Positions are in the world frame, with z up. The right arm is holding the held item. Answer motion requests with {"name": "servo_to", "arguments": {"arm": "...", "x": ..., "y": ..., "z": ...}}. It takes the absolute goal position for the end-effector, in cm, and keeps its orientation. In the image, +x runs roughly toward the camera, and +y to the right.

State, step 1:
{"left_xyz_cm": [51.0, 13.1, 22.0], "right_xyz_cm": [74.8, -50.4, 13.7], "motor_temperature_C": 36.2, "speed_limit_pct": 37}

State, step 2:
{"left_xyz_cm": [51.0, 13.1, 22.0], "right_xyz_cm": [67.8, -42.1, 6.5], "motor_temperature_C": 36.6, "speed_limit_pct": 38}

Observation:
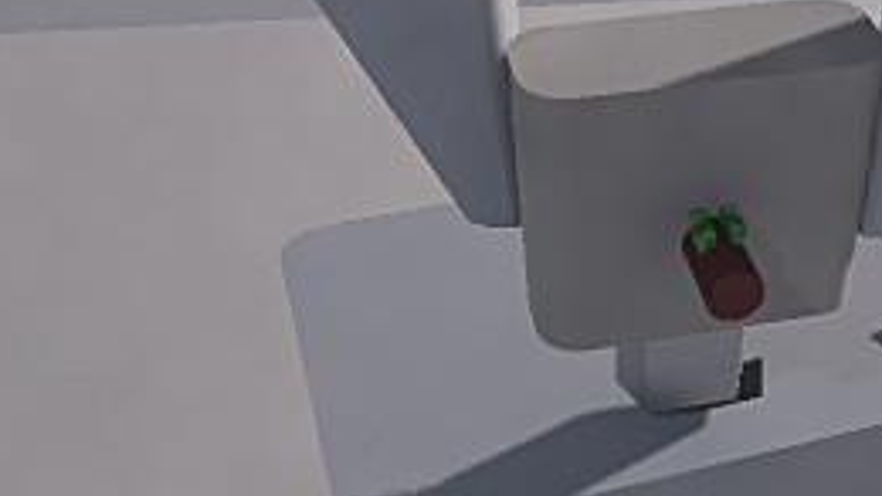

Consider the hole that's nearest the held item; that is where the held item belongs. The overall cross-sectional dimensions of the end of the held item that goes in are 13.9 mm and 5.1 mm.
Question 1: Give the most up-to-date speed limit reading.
38%
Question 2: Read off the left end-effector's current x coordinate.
51.0
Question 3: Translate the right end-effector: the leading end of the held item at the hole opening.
{"name": "servo_to", "arguments": {"arm": "right", "x": 67.6, "y": -41.9, "z": 6.3}}
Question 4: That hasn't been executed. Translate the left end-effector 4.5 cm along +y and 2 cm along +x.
{"name": "servo_to", "arguments": {"arm": "left", "x": 53.0, "y": 17.6, "z": 22.0}}
